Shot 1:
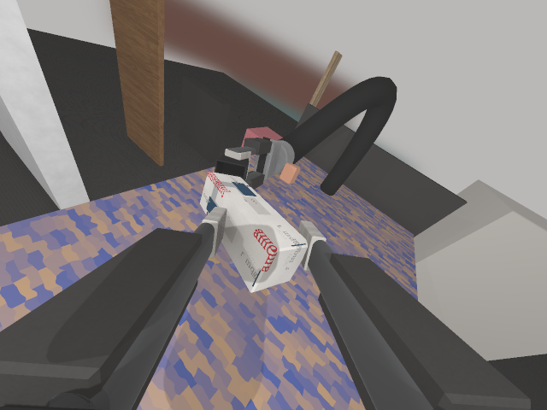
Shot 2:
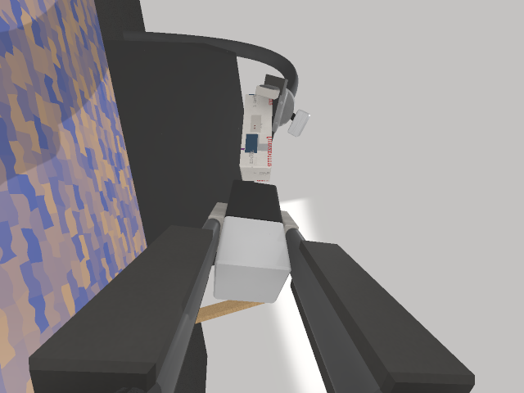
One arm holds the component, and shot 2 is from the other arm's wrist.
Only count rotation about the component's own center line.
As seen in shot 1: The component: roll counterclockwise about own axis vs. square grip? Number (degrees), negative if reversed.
-13

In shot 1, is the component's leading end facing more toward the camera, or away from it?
away

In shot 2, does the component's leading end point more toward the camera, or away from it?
toward

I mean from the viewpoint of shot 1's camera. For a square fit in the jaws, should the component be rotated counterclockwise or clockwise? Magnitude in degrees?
counterclockwise, 13 degrees
